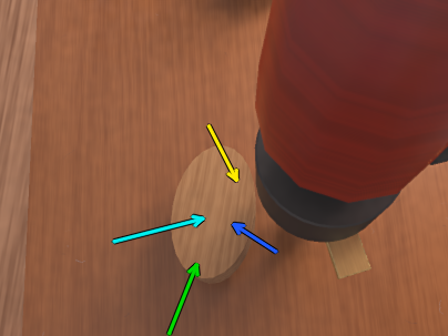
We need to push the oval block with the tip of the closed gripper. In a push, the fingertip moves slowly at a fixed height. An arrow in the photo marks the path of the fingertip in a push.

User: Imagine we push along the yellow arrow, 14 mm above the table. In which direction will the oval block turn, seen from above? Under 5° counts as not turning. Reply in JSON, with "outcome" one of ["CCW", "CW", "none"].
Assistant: {"outcome": "CW"}
